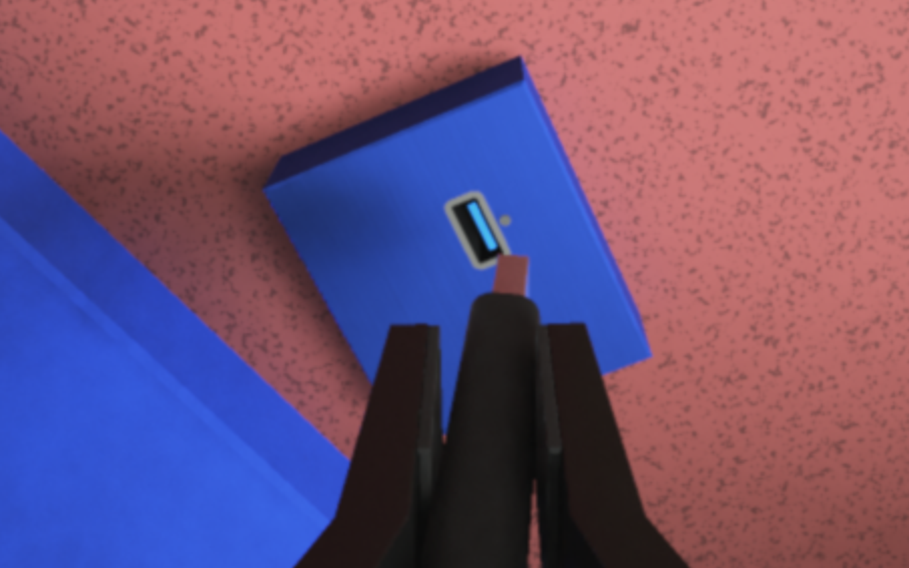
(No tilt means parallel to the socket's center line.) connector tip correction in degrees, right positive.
-7
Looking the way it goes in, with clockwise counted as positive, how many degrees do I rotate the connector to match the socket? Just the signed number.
-24
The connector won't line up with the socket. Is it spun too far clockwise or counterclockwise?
It's spun 24° too far clockwise.
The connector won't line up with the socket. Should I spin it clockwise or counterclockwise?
Spin it 24° counterclockwise.
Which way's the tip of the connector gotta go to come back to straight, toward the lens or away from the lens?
Away
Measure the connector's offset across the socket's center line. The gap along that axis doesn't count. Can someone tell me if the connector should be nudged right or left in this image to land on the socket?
It should be nudged left.
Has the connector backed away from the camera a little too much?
No
